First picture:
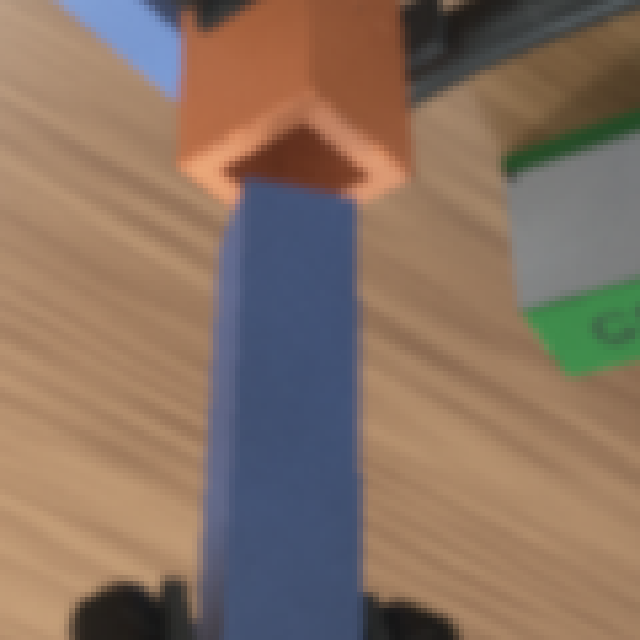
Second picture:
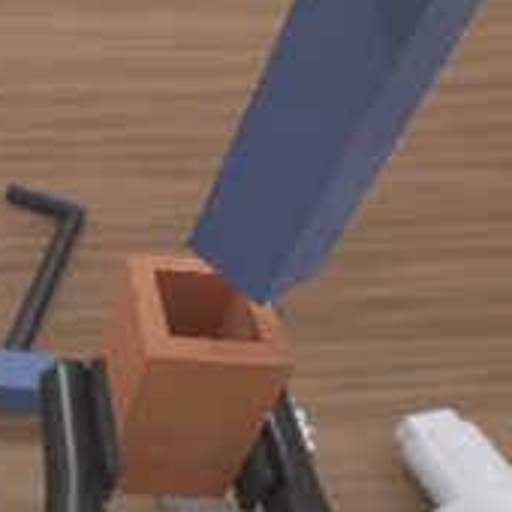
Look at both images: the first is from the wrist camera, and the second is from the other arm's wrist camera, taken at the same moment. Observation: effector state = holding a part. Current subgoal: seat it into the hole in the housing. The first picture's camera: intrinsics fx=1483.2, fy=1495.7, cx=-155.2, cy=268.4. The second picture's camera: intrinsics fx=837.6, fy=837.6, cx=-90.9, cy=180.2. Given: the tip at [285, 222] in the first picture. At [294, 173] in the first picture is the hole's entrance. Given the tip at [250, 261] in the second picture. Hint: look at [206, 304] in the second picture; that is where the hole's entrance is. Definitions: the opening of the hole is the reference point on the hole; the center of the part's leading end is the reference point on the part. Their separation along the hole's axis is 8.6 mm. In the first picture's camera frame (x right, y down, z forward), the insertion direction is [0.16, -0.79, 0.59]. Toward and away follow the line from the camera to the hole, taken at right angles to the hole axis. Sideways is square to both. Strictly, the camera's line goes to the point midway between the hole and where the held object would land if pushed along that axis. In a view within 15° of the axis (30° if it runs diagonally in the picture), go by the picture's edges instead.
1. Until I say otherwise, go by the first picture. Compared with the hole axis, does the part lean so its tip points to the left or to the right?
right

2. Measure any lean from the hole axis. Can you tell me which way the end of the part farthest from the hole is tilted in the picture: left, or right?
Left

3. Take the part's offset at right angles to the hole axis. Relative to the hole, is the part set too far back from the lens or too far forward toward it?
Too far forward toward the lens, 3 mm.

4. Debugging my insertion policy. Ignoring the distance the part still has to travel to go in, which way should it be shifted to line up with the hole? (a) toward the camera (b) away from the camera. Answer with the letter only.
b

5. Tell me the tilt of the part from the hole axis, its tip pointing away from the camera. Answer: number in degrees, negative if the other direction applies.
3

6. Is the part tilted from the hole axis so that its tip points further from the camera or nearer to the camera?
further

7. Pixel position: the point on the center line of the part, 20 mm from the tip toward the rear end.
[281, 386]

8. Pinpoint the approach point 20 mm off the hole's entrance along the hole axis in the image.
[299, 332]

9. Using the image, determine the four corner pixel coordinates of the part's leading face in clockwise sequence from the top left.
[245, 176], [357, 195], [324, 266], [219, 247]

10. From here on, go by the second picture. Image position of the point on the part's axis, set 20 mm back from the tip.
[323, 122]

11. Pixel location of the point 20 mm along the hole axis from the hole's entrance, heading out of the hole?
[255, 179]

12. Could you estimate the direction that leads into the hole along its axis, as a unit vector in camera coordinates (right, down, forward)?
[-0.04, 0.77, 0.64]

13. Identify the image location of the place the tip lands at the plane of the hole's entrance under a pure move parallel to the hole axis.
[229, 310]

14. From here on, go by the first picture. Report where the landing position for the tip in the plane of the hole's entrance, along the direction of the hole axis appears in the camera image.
[284, 157]
